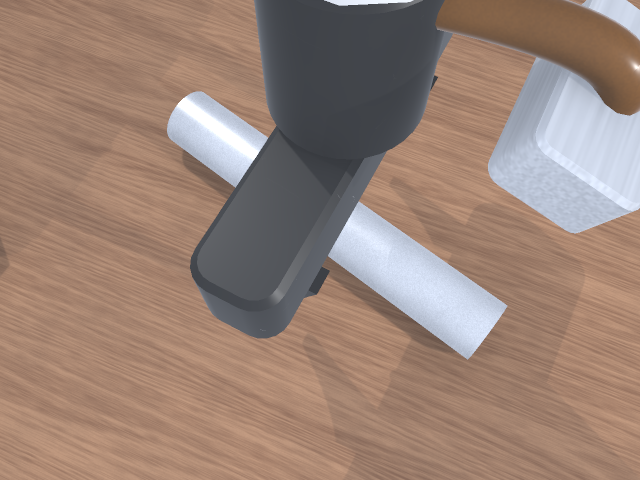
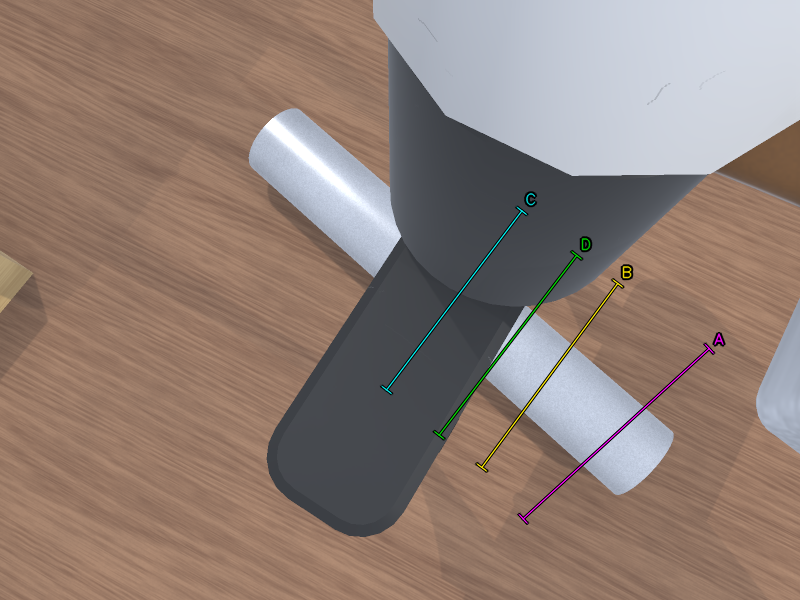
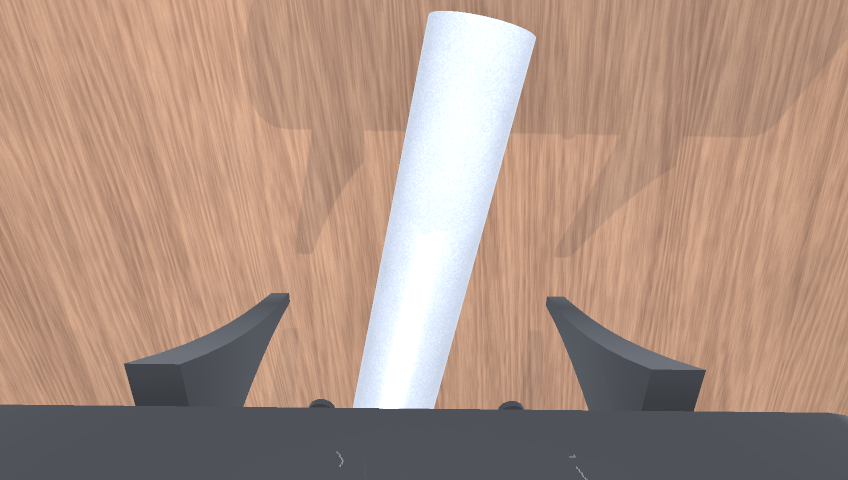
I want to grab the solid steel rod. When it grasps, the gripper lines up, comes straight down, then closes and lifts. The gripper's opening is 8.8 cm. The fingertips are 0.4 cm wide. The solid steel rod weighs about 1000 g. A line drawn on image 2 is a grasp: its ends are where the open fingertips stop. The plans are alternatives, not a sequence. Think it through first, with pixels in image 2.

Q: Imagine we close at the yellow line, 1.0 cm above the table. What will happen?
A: Open fingertips: (481, 467) and (617, 283)
Way in: clear.
The fingers overlap it by 2.0 cm from their tips.
Width at the pads: 2.9 cm
Once gripped, the pads press on it head-on.
Weight: about 1000 g
Center of mass: (448, 291), 4.9 cm horizontally from the middle of where it's gripped
That's more twist than the pads can resist.
Answer: It swings in the fingers, since they grip too far from its center of mass.

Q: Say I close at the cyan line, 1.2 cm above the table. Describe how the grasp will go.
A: Open fingertips: (386, 389) and (521, 210)
Way in: clear.
The fingers overlap it by 1.8 cm from their tips.
Width at the pads: 3.0 cm
Once gripped, the pads press on it about 5° from head-on.
Weight: about 1000 g
Center of mass: (448, 291), 0.4 cm horizontally from the middle of where it's gripped
The pads can hold that.
Answer: It's held firmly, and lifts cleanly.
